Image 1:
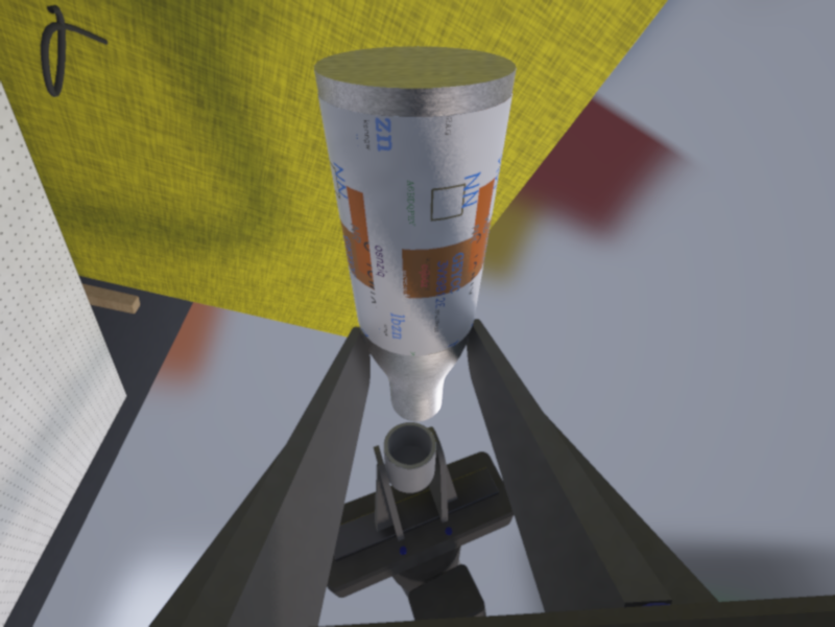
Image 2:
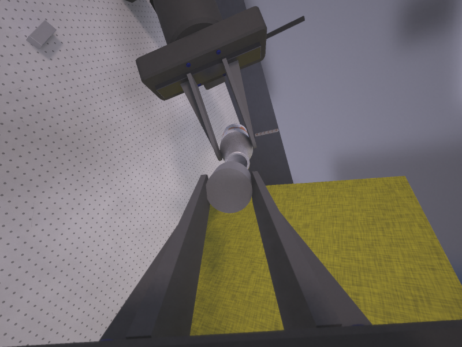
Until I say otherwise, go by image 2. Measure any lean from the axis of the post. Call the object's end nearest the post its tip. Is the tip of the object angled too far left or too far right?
Too far right

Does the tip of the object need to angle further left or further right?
Further left

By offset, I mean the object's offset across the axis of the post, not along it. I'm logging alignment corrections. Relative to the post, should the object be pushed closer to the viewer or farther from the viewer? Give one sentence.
It should be pushed farther from the viewer.

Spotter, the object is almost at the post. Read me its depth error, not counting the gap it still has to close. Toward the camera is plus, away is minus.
+1.8 mm

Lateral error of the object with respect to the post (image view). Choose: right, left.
Left

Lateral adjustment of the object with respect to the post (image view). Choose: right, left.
Right

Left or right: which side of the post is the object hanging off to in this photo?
left

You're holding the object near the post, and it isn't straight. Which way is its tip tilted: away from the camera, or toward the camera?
away

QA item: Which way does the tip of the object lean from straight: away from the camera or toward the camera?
The tip leans 9° away from the camera.
